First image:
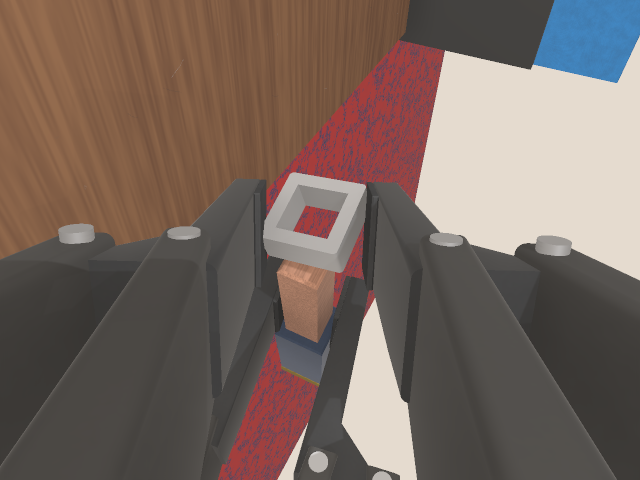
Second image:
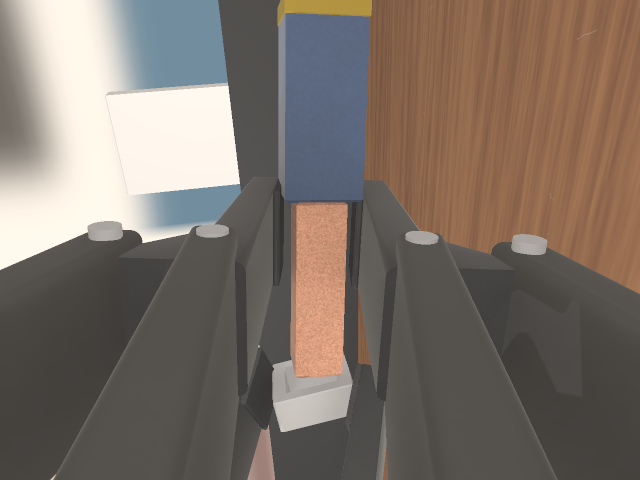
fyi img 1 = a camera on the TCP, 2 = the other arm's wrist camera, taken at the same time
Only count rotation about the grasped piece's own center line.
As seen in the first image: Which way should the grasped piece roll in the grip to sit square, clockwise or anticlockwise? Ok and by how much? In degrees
22° anticlockwise
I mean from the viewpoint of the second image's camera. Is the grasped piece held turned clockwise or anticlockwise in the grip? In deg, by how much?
22° anticlockwise
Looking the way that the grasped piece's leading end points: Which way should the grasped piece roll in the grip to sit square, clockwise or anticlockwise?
anticlockwise
